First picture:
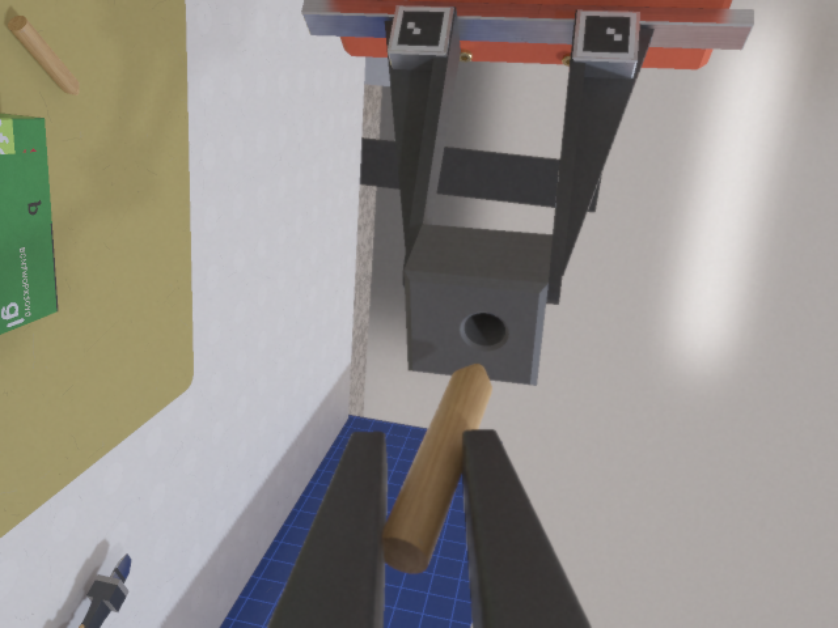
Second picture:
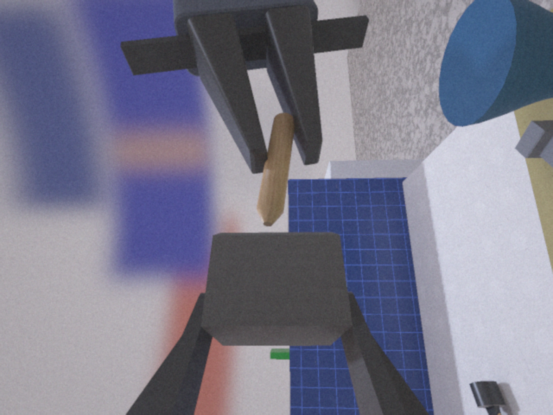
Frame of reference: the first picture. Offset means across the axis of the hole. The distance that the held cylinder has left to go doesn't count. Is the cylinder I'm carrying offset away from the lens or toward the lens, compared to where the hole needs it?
It's offset away from the lens.

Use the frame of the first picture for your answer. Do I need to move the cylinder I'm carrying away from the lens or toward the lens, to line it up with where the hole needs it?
I need to move it toward the lens.

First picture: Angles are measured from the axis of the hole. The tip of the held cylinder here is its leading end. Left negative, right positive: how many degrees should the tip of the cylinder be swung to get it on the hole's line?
-7°

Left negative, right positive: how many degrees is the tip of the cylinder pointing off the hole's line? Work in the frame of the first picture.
7°

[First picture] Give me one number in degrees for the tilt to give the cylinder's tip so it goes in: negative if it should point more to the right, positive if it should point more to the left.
+7°
